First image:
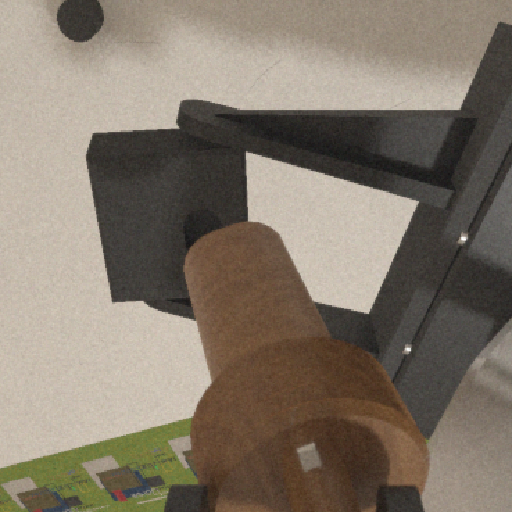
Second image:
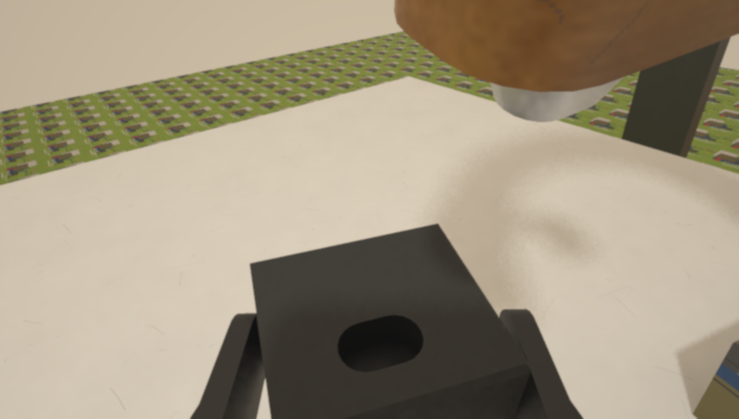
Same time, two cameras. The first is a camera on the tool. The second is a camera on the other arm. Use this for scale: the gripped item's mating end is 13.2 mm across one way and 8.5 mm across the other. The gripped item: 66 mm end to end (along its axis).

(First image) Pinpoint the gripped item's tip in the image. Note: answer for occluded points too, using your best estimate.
[239, 276]
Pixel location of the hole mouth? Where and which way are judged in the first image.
[203, 235]
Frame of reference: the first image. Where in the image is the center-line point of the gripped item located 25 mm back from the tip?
[270, 358]
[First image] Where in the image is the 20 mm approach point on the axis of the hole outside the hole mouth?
[204, 278]
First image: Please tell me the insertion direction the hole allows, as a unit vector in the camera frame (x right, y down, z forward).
[-0.09, -0.59, 0.81]
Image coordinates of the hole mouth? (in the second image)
[380, 341]
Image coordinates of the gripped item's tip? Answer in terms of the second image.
[546, 94]
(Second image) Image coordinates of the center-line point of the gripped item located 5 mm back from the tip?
[565, 41]
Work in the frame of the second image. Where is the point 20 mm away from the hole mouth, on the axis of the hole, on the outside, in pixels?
[382, 249]
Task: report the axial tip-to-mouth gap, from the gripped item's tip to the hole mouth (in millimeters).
42 mm
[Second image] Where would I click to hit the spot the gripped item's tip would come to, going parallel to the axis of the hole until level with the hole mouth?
[476, 357]
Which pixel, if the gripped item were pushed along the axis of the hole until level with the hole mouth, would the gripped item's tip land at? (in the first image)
[228, 182]
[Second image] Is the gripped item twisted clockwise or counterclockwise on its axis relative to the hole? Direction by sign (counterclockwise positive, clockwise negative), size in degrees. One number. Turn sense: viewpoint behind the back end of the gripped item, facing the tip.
+14
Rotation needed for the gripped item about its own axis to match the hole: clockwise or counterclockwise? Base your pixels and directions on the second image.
clockwise
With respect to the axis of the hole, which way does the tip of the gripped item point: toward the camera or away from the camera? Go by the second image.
away
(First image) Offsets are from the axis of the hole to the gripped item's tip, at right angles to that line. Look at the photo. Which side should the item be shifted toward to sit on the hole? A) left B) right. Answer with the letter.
A
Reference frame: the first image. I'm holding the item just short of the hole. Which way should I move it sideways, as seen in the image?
Left.
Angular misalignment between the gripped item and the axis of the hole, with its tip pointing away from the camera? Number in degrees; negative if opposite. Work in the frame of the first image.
0
